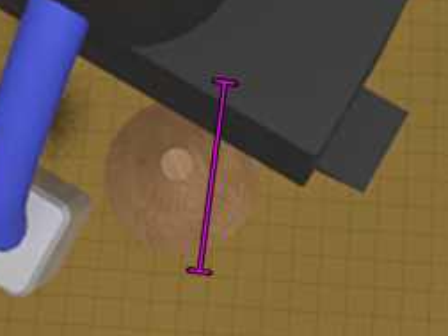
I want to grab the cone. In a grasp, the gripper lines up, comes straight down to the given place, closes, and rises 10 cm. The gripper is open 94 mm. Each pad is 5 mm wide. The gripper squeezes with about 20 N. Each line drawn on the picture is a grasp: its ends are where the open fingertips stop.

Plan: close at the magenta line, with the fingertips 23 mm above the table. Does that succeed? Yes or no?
No
